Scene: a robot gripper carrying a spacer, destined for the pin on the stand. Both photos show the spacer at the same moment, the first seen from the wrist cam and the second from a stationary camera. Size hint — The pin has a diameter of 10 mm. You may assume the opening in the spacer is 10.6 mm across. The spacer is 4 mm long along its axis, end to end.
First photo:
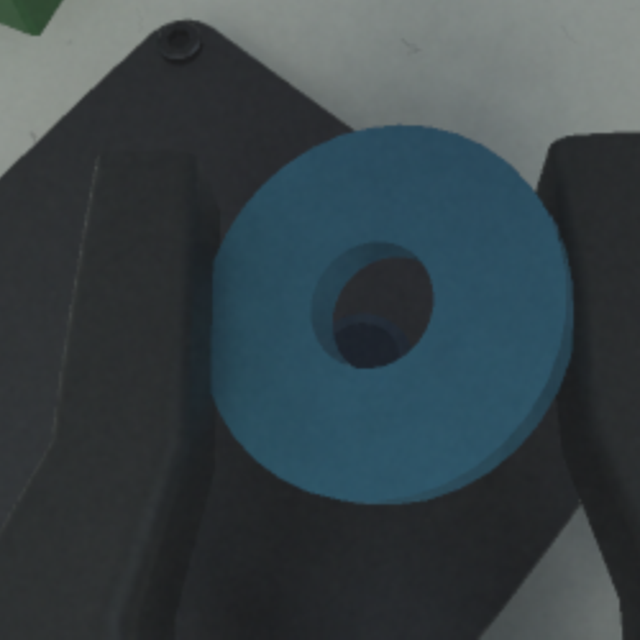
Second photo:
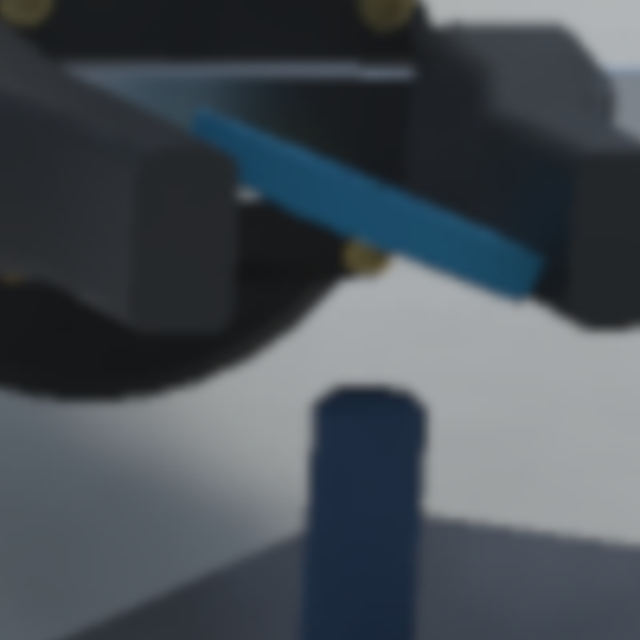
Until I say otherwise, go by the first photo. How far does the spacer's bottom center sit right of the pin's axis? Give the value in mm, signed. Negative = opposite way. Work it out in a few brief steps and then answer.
Bottom at x=390, y=317, pin at x=362, y=358
Gap along the axis ≈ 13.7 mm
Pushed straight on, it lands at x=390, y=357
Its miss has a component of 28.6 px right
Scale that way ≈ 10.41 px/mm
Offset = 28.6 / 10.41 = 2.7 mm
Answer: 2.7
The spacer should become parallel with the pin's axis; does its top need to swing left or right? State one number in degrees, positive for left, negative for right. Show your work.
Bottom at x=390, y=317
10 mm back along its center line: x=340, y=284
If it were straight, that would be at x=389, y=278
The difference has a component of 49.0 px left
At about 13.52 px/mm, that's 49.0 / 13.52 = 3.6 mm
Its top leans asin(3.6 / 10) = 21° that way, so its bottom points right
Answer: -21
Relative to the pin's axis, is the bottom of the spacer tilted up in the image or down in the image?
Up
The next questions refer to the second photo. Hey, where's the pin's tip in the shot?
x=371, y=392
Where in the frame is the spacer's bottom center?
x=350, y=230
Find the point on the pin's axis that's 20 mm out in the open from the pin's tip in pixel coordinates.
x=386, y=156
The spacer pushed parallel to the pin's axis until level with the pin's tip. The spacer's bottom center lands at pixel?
x=340, y=392
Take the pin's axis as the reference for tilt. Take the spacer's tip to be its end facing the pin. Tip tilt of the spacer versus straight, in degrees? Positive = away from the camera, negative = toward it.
-8°
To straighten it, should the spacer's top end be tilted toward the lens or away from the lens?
Toward the lens, 8 degrees.
